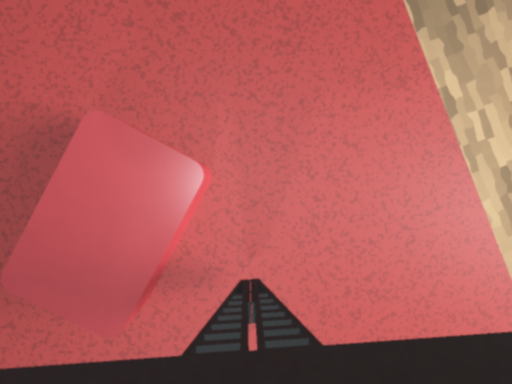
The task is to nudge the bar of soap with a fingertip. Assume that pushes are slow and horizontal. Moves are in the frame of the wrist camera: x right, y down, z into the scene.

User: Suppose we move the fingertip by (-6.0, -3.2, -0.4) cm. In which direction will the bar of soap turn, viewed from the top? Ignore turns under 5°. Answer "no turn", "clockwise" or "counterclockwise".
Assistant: no turn

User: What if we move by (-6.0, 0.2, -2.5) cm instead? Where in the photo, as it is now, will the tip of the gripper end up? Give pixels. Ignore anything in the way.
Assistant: (93, 320)

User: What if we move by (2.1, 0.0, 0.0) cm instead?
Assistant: (292, 287)

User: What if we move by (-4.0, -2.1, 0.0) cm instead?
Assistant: (170, 246)

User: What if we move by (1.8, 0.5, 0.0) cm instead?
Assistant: (287, 298)

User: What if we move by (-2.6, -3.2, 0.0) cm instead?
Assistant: (198, 223)

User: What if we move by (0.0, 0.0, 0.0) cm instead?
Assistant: (251, 287)

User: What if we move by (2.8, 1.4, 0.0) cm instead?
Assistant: (306, 316)
